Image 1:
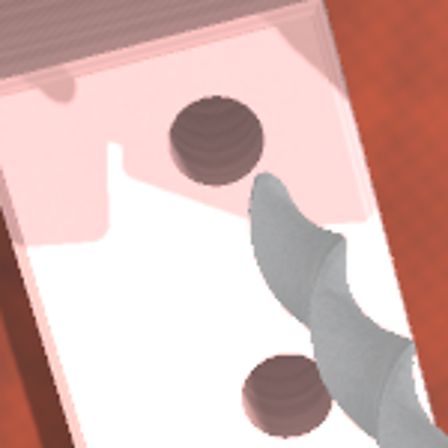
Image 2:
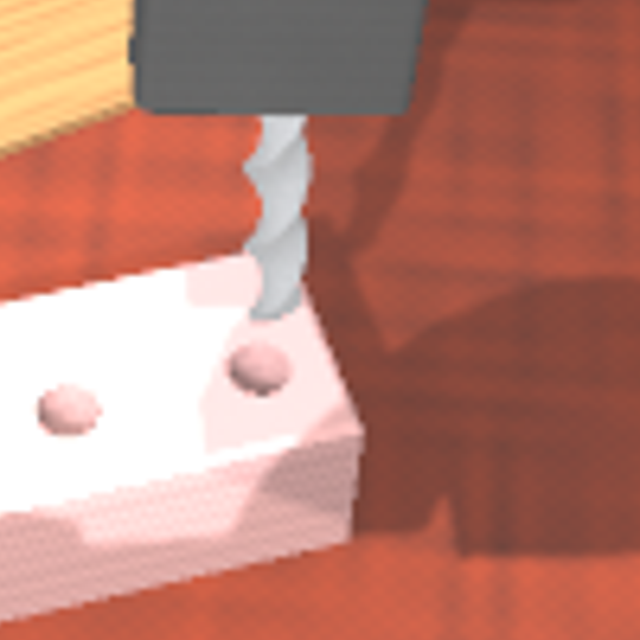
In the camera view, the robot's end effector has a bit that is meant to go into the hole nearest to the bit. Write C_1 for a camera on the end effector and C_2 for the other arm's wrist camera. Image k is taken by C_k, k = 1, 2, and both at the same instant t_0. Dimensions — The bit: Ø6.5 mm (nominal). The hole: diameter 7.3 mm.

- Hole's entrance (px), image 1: (216, 141)
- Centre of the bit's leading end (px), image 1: (275, 209)
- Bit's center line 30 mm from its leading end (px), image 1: (393, 402)
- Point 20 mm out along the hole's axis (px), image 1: (228, 239)
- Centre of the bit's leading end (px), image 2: (274, 308)
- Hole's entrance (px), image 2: (259, 369)
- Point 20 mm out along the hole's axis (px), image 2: (270, 256)
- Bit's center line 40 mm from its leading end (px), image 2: (277, 118)
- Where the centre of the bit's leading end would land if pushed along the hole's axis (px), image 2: (265, 394)
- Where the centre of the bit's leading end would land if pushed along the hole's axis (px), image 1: (262, 134)

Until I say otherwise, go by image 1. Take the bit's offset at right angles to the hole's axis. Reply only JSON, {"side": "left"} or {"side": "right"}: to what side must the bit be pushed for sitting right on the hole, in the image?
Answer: {"side": "left"}

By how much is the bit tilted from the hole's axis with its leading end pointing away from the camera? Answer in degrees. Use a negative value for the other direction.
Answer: -5.2

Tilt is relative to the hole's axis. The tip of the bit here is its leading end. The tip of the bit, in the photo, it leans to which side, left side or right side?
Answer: left

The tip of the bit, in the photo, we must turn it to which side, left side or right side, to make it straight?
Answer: right

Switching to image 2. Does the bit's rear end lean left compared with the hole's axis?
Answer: Yes
